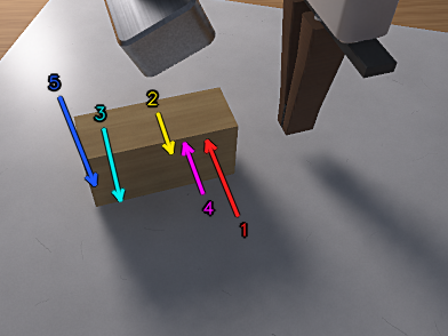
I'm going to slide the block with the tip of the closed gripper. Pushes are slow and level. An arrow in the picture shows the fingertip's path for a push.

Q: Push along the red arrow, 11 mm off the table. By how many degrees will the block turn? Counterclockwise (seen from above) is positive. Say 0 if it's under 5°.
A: 34

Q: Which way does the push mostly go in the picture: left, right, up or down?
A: up

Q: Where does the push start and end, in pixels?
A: From (237, 215) to (207, 141)
